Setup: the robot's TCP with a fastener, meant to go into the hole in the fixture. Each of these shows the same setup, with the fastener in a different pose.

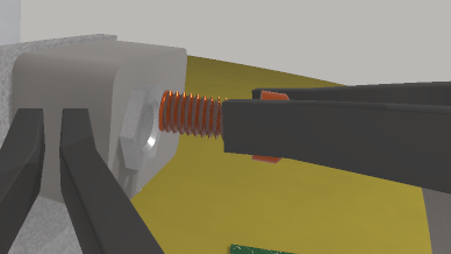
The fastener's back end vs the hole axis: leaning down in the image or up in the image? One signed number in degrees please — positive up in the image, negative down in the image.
2

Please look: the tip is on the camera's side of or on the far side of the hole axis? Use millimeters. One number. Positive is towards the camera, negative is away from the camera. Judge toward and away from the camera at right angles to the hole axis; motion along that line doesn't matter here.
8.5

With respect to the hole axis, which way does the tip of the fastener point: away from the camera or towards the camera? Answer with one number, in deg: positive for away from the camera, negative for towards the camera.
-6
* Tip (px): (163, 110)
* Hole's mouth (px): (150, 126)
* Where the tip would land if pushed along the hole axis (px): (147, 107)

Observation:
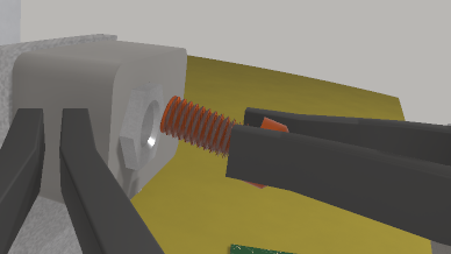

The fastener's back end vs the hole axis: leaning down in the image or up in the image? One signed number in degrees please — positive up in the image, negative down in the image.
-11

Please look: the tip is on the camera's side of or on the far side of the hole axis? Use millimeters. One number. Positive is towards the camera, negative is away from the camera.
1.8

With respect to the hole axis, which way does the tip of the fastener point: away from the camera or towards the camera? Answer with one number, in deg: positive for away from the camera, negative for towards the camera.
-4
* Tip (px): (167, 113)
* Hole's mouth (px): (150, 126)
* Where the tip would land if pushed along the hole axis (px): (152, 110)

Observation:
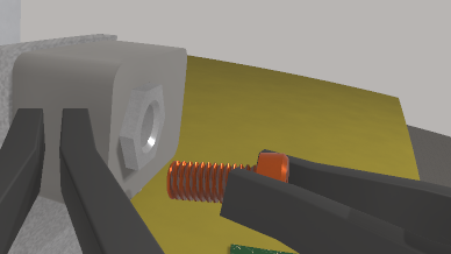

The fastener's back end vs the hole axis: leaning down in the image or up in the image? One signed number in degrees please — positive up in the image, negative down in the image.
9

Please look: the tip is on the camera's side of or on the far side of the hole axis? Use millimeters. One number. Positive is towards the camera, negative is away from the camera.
-6.6

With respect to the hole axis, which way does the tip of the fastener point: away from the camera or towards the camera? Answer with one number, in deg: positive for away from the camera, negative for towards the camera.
5
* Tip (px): (172, 179)
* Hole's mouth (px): (150, 126)
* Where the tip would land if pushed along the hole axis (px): (145, 173)

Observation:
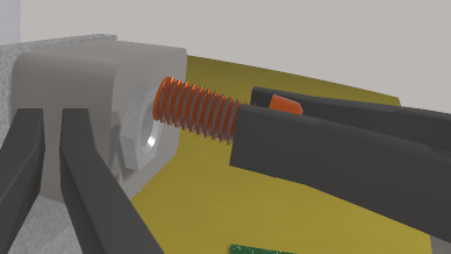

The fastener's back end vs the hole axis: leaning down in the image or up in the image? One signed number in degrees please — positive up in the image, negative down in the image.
-8

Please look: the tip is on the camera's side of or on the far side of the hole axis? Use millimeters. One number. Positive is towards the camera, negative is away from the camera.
23.1

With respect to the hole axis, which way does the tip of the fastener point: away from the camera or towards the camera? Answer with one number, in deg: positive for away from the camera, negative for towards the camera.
-3
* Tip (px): (161, 98)
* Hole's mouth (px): (150, 126)
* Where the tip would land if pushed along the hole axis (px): (135, 93)

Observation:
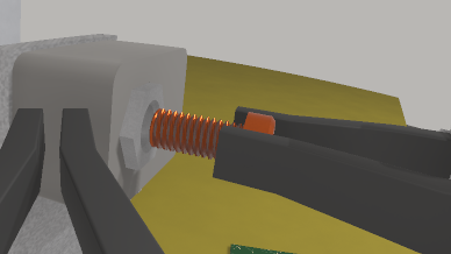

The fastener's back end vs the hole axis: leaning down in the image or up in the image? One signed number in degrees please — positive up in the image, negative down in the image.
0

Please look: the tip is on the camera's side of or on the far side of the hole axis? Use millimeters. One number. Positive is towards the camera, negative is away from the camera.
0.0

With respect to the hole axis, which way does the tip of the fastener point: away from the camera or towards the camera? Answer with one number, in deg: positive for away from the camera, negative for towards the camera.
0
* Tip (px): (155, 127)
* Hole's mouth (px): (150, 126)
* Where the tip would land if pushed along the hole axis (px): (150, 126)

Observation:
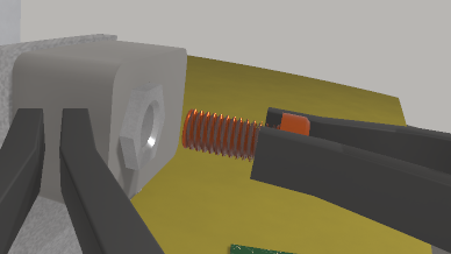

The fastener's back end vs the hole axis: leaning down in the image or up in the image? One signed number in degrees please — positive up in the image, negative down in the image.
0

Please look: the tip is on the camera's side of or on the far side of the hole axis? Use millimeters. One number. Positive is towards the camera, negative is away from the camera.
-0.4

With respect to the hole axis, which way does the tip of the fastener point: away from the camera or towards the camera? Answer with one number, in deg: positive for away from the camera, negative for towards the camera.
0
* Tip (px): (187, 128)
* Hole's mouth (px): (150, 126)
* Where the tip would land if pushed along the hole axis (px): (152, 121)

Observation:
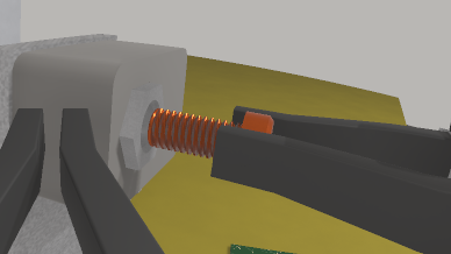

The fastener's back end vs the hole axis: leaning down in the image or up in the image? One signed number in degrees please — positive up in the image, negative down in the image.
0

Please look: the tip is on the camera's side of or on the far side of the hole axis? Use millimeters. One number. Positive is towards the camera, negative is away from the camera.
-0.3

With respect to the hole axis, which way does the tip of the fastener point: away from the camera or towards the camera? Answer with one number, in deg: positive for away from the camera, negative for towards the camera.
0
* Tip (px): (154, 127)
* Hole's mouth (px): (150, 126)
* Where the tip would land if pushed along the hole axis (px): (151, 126)

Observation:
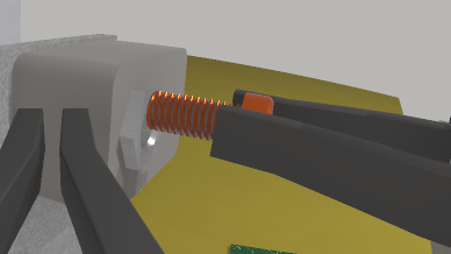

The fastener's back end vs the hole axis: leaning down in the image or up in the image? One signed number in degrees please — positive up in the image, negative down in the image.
0

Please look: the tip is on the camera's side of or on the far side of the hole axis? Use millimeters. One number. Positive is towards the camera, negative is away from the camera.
1.6

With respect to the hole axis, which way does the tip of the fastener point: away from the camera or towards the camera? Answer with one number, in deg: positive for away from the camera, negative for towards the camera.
-1
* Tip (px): (153, 109)
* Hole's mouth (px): (150, 126)
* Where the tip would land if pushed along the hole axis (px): (152, 109)
